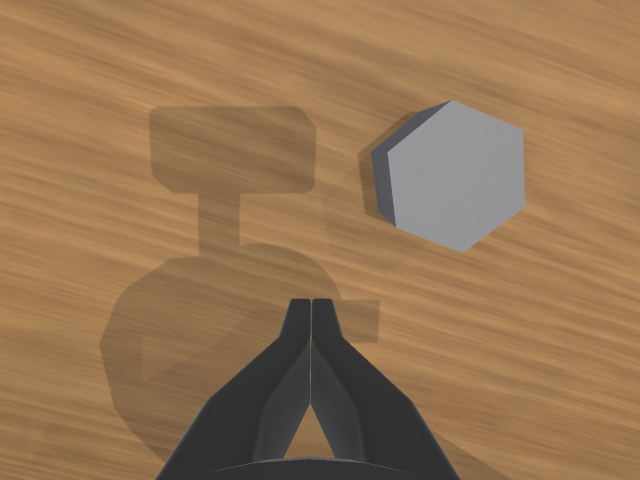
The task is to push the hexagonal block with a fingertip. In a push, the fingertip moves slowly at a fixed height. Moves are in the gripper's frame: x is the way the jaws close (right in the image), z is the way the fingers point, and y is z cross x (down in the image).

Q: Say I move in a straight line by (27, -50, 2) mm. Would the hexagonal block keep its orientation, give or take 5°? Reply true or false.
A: false

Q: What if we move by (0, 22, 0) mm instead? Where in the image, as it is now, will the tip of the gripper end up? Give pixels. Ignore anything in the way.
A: (310, 384)

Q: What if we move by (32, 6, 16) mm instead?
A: (395, 324)

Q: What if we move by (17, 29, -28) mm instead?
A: (369, 471)

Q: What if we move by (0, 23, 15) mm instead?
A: (310, 363)

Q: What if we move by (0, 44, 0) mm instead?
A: (309, 436)
